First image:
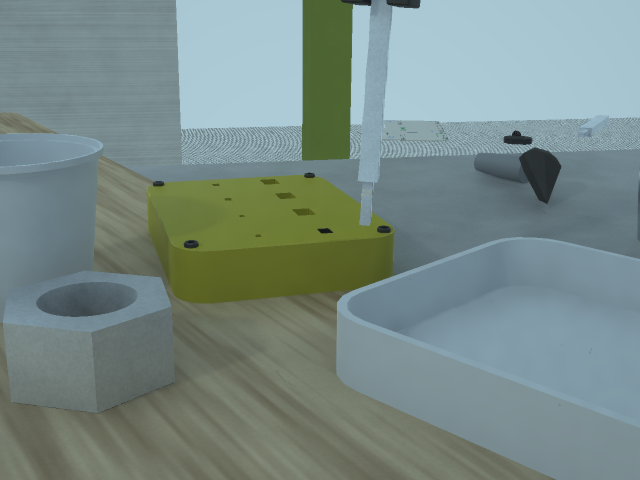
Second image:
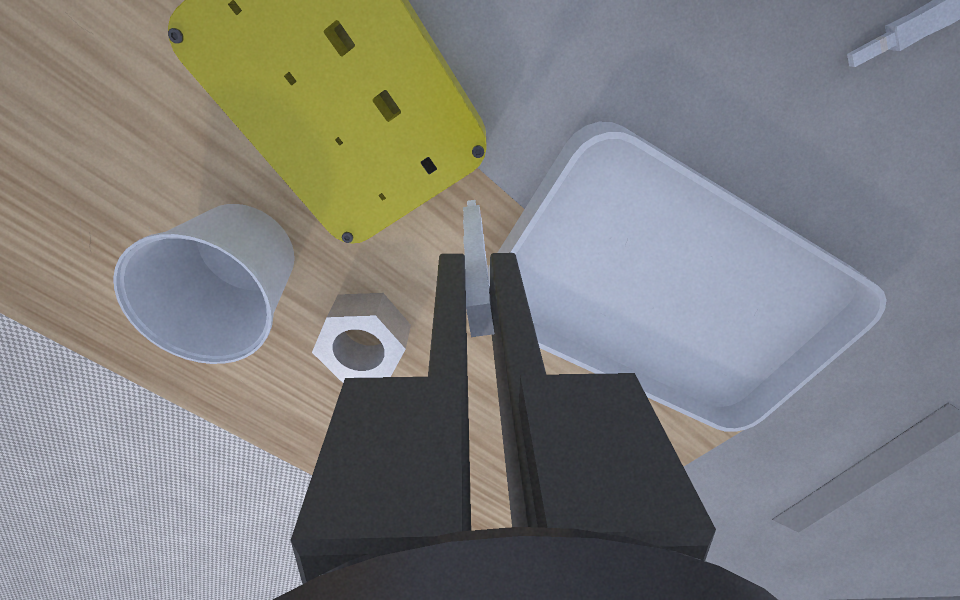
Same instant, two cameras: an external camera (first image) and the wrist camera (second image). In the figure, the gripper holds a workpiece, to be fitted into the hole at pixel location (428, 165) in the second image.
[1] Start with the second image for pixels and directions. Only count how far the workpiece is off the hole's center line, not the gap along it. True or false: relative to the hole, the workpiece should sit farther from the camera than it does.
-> False
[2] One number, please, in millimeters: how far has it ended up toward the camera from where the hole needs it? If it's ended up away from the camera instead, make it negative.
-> -10.1 mm
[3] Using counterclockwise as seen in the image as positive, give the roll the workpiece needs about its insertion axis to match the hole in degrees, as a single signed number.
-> 25
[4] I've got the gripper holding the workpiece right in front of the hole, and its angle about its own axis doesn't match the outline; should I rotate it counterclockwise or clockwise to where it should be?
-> Rotate it 25° counterclockwise.
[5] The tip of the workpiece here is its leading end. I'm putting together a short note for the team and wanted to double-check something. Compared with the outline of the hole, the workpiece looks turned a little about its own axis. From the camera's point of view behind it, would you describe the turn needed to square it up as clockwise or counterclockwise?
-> Counterclockwise
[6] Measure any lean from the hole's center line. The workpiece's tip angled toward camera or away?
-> away
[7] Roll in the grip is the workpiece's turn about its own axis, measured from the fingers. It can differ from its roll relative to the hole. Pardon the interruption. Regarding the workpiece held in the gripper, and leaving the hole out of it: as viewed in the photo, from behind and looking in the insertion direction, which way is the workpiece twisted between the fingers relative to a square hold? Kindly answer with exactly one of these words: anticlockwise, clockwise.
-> anticlockwise
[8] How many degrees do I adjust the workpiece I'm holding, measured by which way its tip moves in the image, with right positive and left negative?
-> 2°
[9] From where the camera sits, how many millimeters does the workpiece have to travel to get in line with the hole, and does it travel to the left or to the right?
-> 18.8 mm, to the left
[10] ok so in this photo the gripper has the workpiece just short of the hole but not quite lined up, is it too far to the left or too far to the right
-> too far to the right
